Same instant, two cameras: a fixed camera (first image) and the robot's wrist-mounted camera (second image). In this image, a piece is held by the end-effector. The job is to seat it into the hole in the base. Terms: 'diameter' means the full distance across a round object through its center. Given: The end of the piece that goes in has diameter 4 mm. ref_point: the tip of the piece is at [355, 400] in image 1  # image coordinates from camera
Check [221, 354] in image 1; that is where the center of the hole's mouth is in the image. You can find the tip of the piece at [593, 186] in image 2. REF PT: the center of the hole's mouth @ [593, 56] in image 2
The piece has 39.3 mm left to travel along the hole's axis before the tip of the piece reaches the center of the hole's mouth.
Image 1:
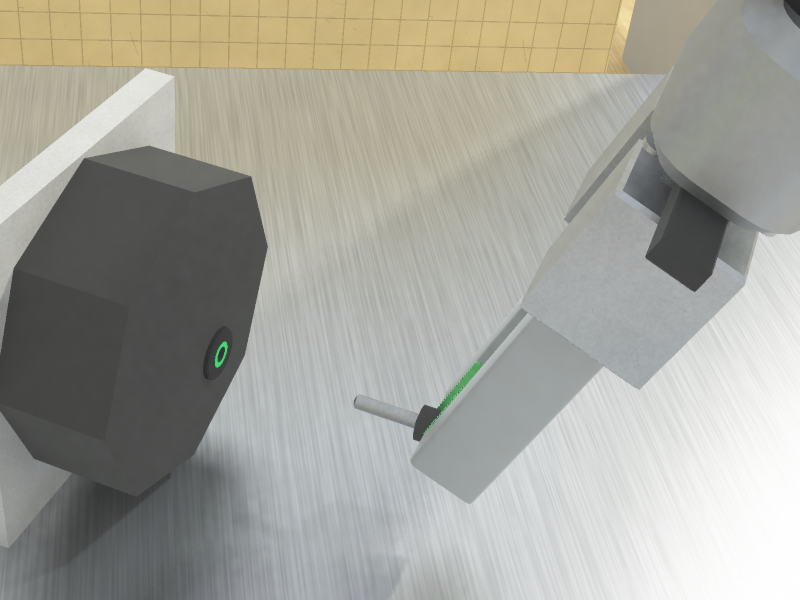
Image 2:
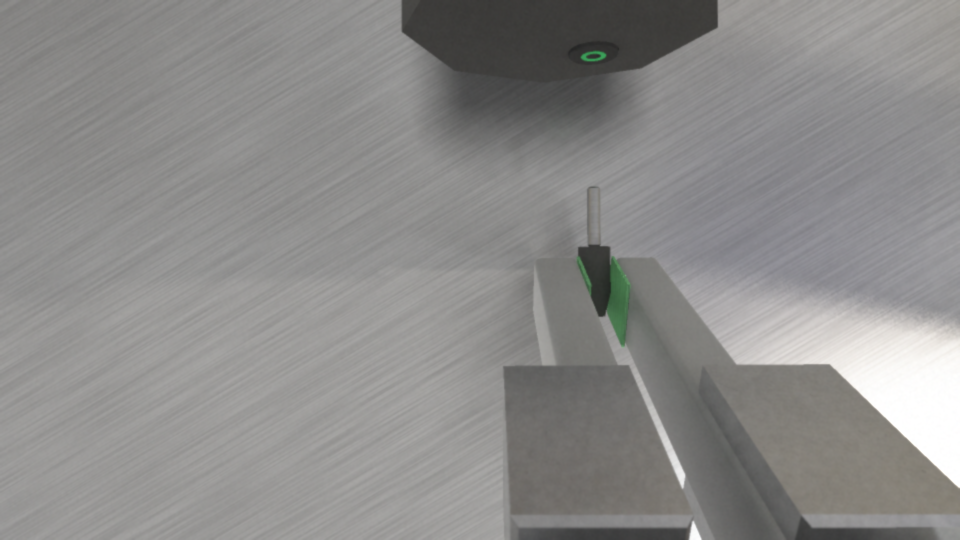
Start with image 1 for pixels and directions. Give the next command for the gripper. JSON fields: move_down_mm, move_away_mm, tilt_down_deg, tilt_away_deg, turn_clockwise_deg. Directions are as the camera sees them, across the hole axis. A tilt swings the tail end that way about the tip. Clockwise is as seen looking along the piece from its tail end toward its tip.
{"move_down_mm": -0.2, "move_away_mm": 0.1, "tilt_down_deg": 0, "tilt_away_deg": 0, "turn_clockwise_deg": 0}
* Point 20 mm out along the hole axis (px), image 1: [288, 377]
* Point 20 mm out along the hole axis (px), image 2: [593, 122]
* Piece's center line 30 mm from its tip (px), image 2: [594, 286]
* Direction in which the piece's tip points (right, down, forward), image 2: [-0.01, -1.00, 0.00]
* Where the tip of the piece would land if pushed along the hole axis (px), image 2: [592, 56]
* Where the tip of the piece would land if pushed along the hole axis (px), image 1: [220, 355]
